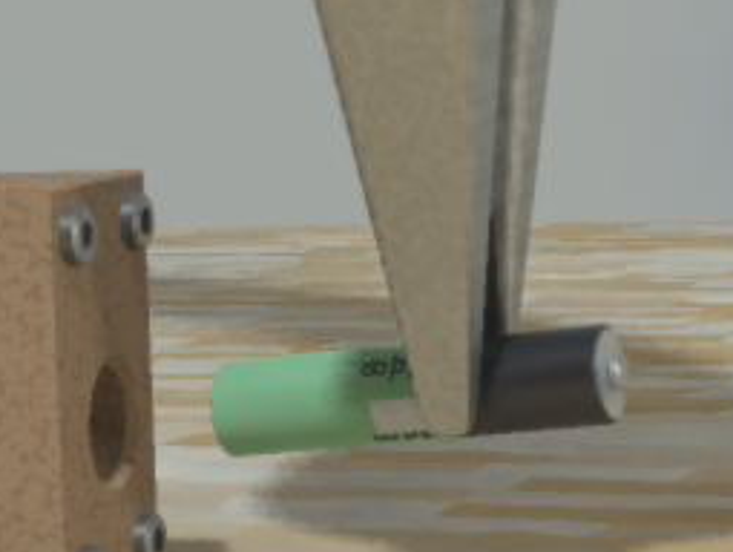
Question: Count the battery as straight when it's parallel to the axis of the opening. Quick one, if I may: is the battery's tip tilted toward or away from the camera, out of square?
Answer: Away

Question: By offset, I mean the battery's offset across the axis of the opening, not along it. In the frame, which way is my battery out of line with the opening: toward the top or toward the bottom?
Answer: top

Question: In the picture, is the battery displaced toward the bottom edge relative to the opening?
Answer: No

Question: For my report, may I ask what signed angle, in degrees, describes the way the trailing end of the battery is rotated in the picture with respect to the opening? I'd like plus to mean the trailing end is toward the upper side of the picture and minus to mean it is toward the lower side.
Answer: +5°
